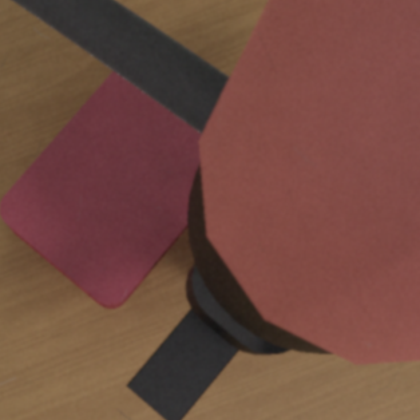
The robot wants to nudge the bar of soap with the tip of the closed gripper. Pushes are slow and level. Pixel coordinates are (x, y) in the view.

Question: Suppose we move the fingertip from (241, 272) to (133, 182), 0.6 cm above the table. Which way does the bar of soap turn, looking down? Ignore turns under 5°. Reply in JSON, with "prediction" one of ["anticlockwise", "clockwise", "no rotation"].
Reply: {"prediction": "no rotation"}
